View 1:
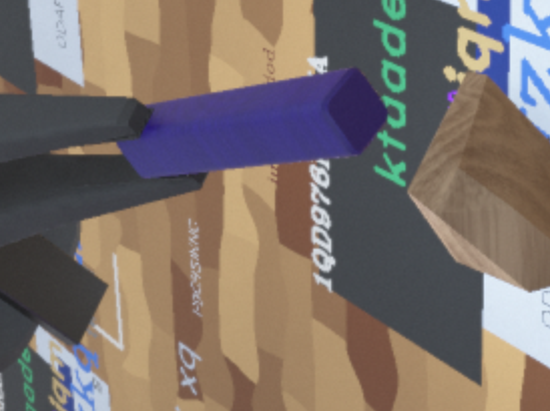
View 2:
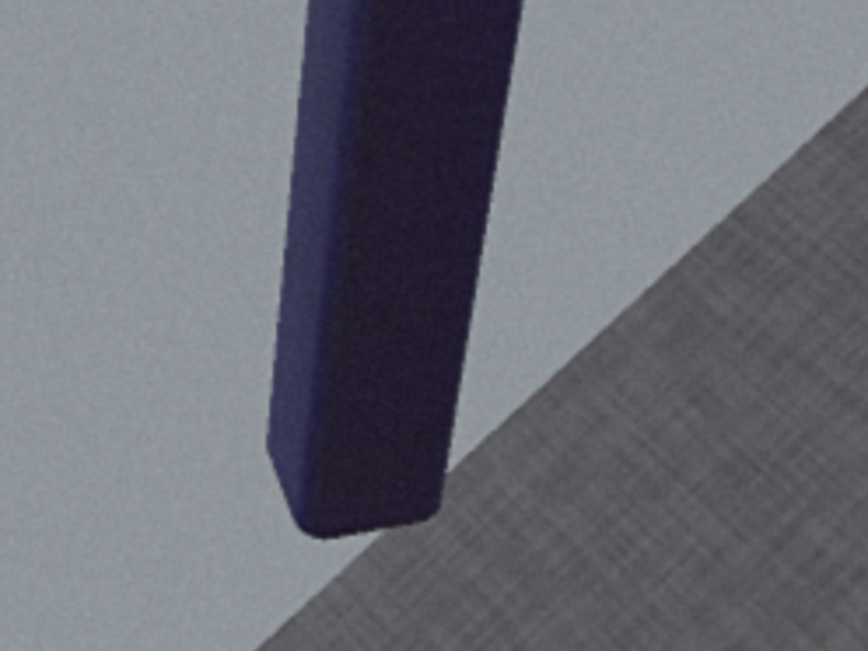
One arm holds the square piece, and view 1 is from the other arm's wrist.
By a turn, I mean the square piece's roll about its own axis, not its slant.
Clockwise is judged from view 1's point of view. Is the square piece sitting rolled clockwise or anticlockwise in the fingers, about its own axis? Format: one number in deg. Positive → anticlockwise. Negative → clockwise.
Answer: -15.1
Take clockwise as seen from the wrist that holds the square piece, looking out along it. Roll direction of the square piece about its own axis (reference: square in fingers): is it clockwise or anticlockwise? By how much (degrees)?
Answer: 15.1 deg anticlockwise
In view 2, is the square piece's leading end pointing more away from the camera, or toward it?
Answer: away
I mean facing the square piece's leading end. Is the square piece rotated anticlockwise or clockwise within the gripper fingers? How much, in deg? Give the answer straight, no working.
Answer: 15.1 deg clockwise
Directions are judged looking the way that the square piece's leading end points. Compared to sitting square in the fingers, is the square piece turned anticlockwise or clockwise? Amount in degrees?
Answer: 15.1 deg anticlockwise
